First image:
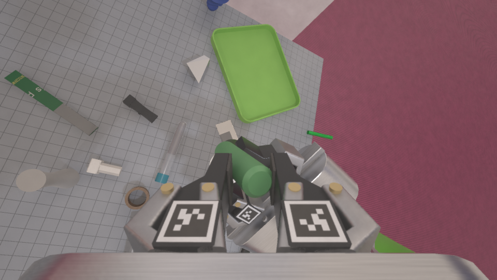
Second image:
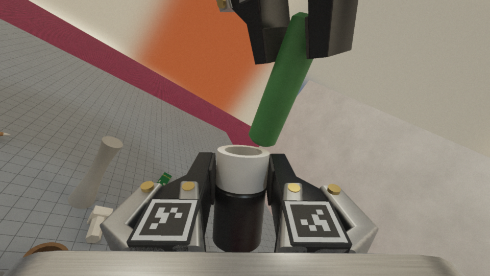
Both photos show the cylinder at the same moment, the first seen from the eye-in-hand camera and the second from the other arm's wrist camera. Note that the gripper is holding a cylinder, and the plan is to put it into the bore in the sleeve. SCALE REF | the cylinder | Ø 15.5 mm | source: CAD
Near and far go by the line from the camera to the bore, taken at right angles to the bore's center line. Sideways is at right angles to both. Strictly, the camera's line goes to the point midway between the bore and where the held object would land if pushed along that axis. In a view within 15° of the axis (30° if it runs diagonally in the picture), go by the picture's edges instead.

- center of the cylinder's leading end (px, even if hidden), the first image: (224, 151)
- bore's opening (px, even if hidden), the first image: (226, 167)
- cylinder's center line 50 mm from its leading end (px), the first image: (250, 175)
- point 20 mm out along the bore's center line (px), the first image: (223, 176)
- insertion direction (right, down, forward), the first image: [0.01, -0.17, 0.98]
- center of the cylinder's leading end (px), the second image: (260, 141)
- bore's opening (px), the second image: (243, 150)
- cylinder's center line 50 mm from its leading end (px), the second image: (300, 44)
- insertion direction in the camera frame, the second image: [-0.08, 0.98, 0.17]
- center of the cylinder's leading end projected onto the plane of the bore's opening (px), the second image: (260, 147)
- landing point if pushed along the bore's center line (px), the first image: (225, 150)

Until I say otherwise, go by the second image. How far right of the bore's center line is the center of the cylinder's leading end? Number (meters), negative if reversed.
+0.0085

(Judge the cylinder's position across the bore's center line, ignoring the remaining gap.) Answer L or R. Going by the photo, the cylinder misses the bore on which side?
R

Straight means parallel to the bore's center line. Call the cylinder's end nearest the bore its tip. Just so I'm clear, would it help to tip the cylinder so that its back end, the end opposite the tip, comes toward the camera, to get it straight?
No

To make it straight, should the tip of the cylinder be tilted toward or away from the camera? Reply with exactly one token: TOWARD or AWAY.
TOWARD

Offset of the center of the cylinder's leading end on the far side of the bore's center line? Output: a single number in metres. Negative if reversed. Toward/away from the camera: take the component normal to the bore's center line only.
+0.0099

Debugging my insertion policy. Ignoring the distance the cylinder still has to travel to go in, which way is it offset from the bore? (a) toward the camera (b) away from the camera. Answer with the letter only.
b

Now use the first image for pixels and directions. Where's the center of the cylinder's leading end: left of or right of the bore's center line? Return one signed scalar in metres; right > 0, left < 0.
-0.0060
